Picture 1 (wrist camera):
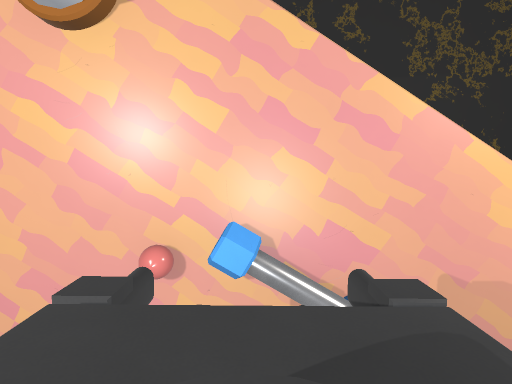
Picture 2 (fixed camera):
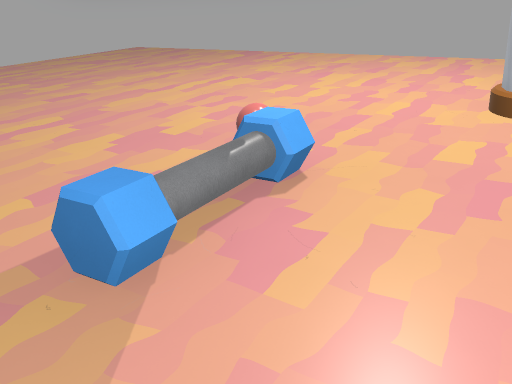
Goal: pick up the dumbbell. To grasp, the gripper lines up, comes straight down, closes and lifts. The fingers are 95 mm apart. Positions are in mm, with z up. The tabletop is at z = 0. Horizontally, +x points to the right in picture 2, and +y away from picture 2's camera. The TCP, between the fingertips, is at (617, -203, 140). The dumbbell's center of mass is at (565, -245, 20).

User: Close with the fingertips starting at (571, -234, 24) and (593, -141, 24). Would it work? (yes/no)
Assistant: no
